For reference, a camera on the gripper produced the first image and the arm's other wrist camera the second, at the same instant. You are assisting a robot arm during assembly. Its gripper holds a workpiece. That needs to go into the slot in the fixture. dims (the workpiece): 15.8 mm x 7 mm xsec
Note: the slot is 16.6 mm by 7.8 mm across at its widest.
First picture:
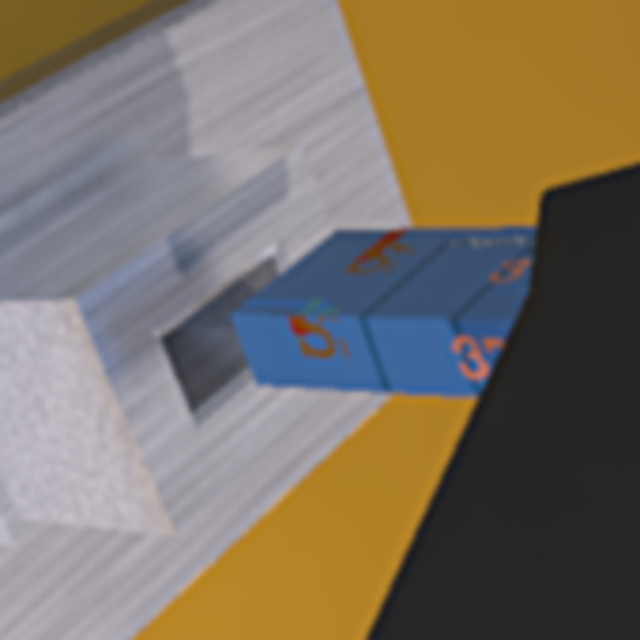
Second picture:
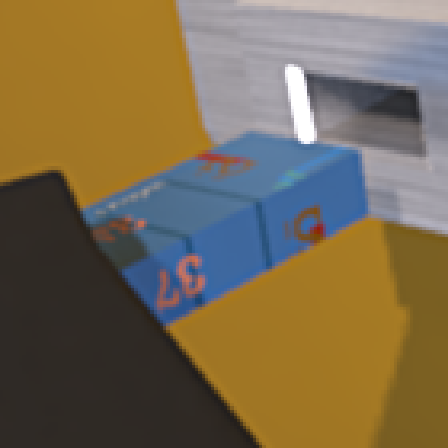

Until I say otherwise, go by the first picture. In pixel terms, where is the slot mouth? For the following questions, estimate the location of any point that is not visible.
(239, 331)

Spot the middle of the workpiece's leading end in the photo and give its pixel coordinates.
(294, 305)

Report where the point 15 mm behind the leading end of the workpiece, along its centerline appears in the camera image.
(429, 307)

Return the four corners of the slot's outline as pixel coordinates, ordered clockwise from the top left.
(167, 337), (278, 252), (306, 325), (198, 414)

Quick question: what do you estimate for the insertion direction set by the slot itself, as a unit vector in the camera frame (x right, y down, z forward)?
[-0.88, 0.05, 0.47]

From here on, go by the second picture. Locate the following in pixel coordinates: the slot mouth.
(356, 117)

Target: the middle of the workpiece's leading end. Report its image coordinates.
(310, 170)

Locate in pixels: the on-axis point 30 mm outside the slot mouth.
(150, 231)

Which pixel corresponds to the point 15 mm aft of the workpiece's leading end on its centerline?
(206, 222)

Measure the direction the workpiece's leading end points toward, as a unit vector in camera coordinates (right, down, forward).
[0.79, -0.38, 0.48]

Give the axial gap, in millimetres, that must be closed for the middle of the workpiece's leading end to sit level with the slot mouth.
8.4 mm

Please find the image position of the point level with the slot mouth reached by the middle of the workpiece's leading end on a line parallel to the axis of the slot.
(362, 140)

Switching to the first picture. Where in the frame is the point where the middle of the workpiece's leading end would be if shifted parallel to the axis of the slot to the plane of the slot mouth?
(227, 307)

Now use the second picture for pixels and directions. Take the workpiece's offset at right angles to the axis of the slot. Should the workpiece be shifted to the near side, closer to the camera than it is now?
Yes

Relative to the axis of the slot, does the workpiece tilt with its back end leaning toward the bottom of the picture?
No

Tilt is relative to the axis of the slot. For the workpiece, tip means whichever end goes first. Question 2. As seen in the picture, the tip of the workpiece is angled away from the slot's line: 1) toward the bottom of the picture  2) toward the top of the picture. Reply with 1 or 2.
1
